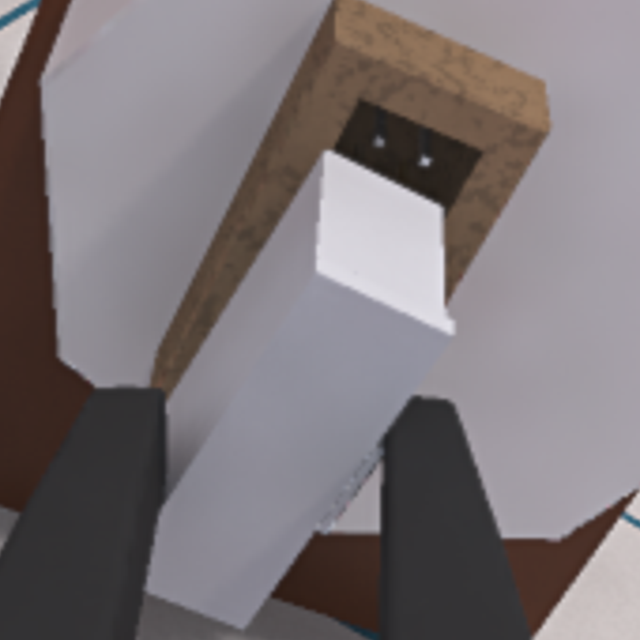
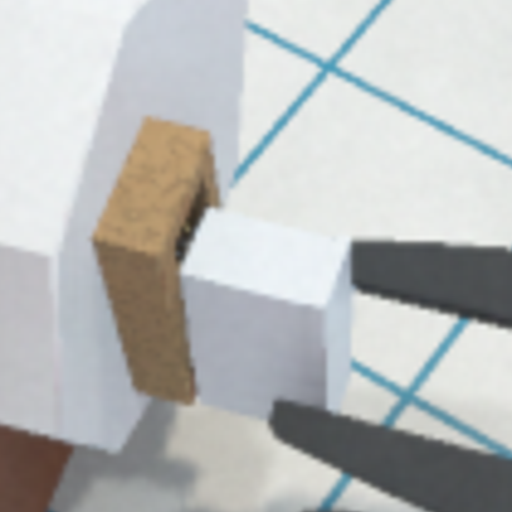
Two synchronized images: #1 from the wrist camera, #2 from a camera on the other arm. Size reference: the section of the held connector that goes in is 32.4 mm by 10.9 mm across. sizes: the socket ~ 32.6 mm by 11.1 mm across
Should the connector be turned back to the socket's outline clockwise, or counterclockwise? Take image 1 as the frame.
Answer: counterclockwise
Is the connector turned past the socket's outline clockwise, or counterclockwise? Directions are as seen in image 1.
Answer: clockwise
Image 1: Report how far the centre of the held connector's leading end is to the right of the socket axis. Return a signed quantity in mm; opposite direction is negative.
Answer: -3.6
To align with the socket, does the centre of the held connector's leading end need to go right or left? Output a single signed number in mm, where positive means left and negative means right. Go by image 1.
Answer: -3.6
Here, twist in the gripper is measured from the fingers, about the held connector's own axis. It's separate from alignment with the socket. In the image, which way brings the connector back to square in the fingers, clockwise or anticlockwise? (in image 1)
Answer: anticlockwise
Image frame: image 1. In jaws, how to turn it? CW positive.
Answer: -27°
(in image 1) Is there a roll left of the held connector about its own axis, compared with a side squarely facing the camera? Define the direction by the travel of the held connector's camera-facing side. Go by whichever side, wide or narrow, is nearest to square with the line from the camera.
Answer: No
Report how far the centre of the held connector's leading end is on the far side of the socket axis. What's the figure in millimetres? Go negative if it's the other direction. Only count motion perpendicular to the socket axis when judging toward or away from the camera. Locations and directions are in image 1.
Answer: 4.4
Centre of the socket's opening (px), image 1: x=338, y=277
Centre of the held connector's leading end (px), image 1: x=291, y=318
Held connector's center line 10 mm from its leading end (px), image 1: x=284, y=388
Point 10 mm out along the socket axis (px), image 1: x=334, y=346
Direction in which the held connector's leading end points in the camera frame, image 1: [-0.04, -0.54, 0.84]
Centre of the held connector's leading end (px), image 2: x=201, y=309
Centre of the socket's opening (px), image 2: x=201, y=277
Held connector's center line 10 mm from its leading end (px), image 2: x=271, y=327
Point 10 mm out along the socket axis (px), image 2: x=272, y=295
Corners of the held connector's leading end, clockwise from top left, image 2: x=206, y=207, x=222, y=342, x=197, y=403, x=177, y=272
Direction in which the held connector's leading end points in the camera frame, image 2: [-0.96, -0.25, 0.15]
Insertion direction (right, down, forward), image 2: [-0.96, -0.25, 0.15]
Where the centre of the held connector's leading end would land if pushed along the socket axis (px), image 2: x=200, y=309
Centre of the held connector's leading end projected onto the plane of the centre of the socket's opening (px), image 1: x=292, y=317
